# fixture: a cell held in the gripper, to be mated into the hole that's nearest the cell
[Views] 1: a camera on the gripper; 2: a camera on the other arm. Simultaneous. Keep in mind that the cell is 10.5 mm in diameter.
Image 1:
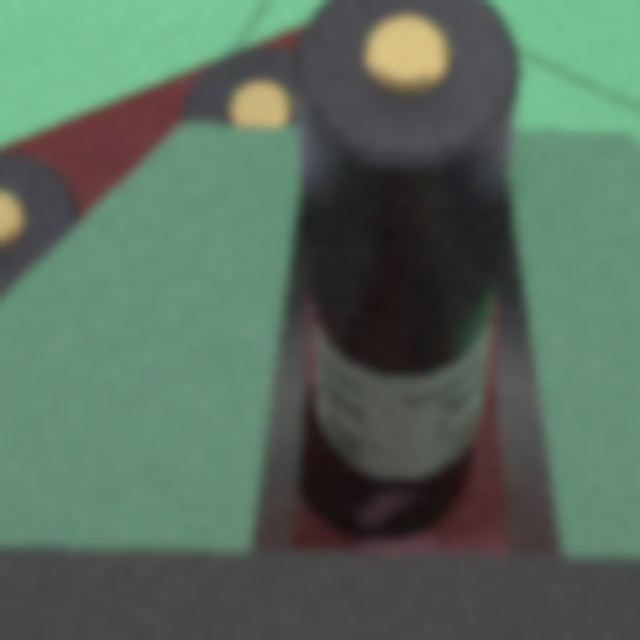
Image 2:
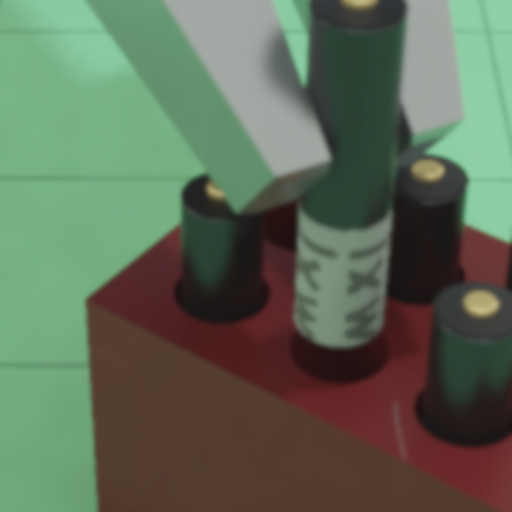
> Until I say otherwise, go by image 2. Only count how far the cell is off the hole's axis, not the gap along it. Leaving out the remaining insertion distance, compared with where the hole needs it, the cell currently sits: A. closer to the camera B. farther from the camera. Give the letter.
A
